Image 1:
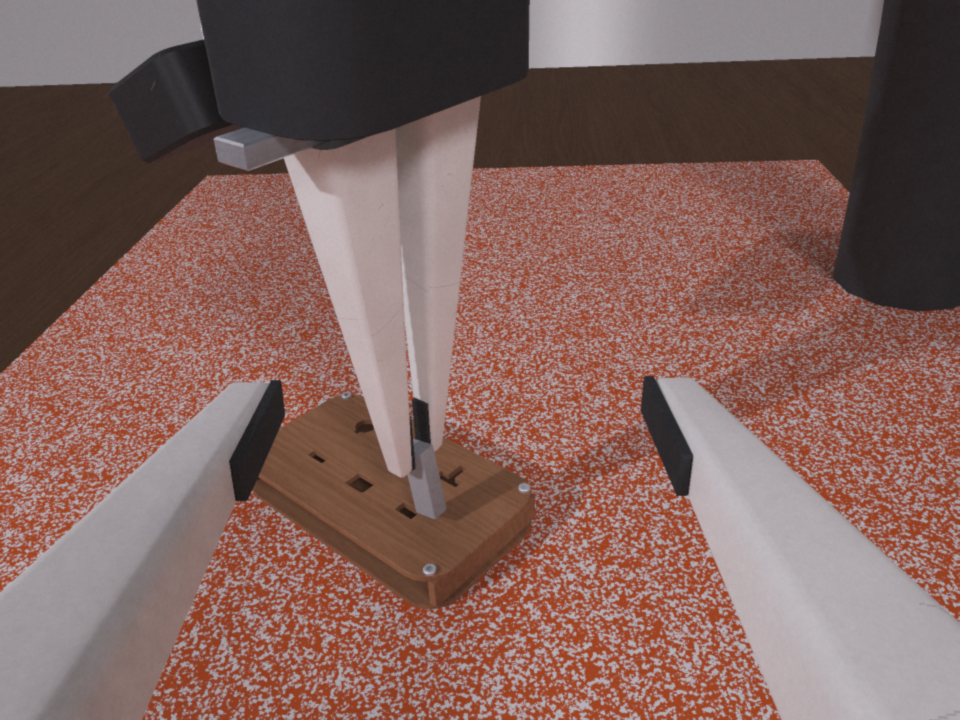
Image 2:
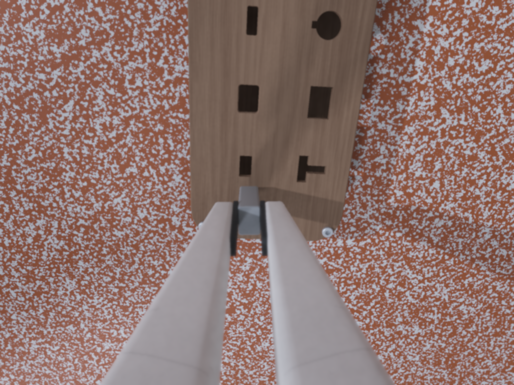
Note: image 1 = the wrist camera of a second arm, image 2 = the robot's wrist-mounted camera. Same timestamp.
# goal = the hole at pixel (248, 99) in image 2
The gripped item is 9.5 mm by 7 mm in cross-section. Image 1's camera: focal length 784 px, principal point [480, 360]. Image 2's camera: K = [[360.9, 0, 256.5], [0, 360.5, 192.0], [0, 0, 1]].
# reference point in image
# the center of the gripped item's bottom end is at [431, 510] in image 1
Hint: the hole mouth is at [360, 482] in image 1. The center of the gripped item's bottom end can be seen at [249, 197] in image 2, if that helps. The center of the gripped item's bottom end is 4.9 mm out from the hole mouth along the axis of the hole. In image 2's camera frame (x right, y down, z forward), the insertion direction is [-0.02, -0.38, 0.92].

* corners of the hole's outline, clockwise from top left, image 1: [345, 482], [359, 472], [376, 482], [362, 492]
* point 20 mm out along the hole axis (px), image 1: [353, 442]
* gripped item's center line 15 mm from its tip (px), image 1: [423, 477]
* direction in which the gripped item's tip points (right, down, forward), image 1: [0.15, 0.88, 0.44]
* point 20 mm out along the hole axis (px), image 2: [248, 108]
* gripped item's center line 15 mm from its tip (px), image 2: [249, 209]
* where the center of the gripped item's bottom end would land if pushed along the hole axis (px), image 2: [249, 193]
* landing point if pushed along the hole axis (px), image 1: [432, 520]

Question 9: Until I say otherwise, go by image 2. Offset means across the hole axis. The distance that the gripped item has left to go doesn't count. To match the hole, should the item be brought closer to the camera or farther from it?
Closer

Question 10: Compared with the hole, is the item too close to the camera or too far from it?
Too far

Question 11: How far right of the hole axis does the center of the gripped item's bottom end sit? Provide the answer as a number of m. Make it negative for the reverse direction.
0.0007

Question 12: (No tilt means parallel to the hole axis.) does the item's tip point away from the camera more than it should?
yes

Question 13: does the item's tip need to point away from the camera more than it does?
no

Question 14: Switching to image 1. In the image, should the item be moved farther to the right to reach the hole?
No

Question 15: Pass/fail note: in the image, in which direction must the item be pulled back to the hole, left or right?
Left

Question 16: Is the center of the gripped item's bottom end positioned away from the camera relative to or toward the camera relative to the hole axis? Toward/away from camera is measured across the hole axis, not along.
toward

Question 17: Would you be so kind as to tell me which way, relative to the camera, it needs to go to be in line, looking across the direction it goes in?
Away from the camera
